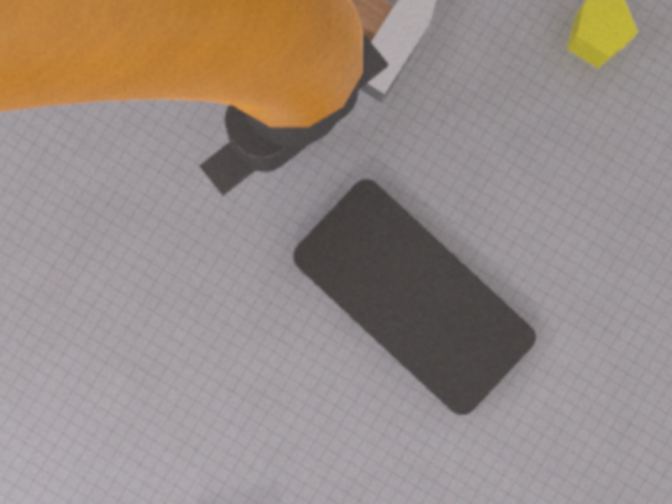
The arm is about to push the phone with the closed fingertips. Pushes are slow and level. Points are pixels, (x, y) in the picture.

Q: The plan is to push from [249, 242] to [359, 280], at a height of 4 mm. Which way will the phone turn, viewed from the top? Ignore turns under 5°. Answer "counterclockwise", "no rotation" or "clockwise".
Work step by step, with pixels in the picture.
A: In the picture, it goes mostly right.
The center of mass is at [413, 297].
The push's line passes through the center of mass.
Pushing right, through the center of mass, slides it with almost no turn.
Answer: no rotation
